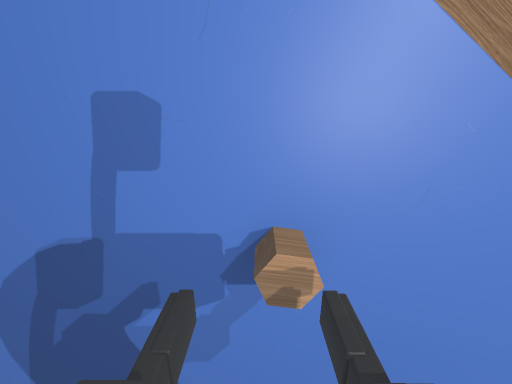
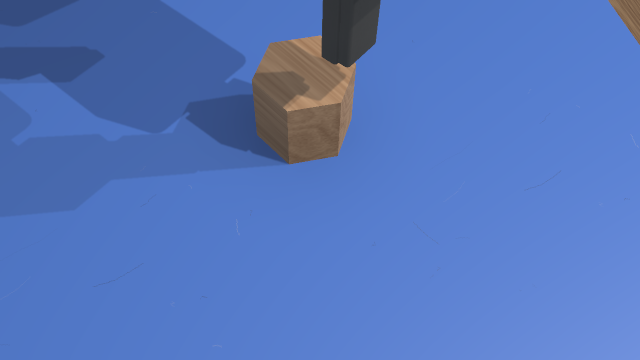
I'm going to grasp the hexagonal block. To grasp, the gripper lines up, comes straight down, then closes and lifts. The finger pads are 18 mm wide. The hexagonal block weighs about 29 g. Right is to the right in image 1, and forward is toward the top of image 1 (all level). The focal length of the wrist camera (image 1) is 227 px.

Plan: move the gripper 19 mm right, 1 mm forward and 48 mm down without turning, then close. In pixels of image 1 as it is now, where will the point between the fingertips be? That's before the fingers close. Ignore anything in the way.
(284, 253)

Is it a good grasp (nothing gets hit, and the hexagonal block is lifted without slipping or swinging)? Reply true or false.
true
